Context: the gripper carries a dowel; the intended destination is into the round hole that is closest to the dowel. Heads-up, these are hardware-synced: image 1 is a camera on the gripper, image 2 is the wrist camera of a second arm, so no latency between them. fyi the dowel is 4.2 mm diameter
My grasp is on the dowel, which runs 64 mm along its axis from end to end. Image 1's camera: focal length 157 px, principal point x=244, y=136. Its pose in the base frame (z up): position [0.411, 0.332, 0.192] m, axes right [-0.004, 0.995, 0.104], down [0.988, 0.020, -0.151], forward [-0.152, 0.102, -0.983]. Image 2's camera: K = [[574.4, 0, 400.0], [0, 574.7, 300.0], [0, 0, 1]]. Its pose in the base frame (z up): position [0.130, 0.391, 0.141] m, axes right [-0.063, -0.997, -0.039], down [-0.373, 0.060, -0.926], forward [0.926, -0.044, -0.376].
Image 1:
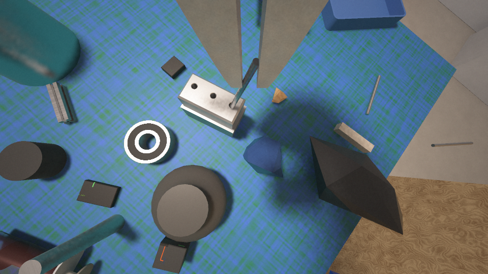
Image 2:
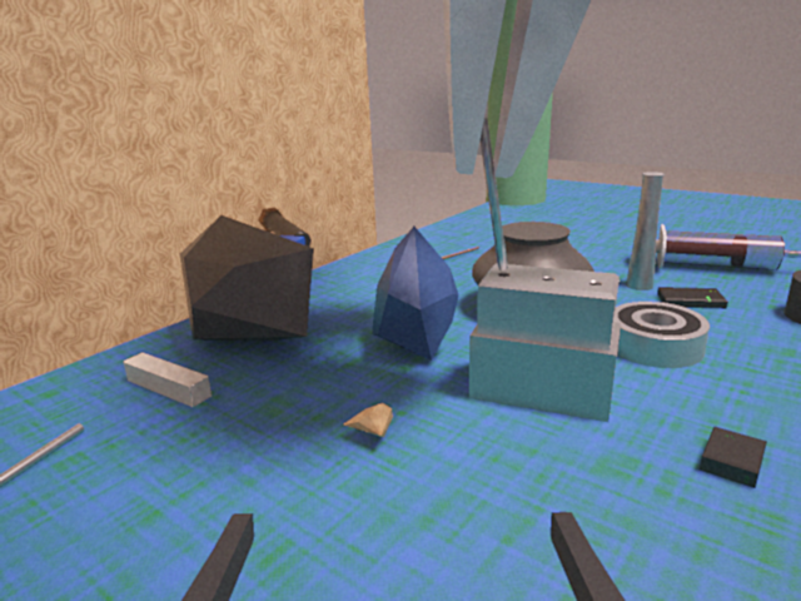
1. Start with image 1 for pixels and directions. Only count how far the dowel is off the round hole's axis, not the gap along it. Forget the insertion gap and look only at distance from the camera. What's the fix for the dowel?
Move it away from the camera.

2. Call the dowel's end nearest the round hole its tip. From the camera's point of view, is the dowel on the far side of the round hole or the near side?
The near side

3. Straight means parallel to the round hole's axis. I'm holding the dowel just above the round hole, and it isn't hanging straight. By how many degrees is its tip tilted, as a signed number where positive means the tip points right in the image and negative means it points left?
-9°

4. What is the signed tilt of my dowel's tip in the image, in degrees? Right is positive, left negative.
-9°
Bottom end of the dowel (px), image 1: x=232, y=106
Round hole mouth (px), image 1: x=232, y=105
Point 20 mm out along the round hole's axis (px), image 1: x=232, y=96
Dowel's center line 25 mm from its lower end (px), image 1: x=238, y=94
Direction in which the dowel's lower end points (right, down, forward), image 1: [-0.27, 0.17, 0.95]
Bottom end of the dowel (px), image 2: x=503, y=268
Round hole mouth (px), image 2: x=503, y=274
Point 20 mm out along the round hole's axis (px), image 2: x=505, y=229
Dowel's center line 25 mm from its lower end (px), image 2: x=495, y=213
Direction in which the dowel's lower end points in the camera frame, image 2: [0.20, 0.89, 0.40]
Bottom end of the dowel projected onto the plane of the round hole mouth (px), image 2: x=502, y=273
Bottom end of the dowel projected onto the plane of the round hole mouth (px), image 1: x=231, y=107

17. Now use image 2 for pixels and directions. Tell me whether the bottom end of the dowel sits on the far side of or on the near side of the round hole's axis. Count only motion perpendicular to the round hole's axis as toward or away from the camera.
Far side

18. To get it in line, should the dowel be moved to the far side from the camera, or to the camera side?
To the camera side, 2 mm.
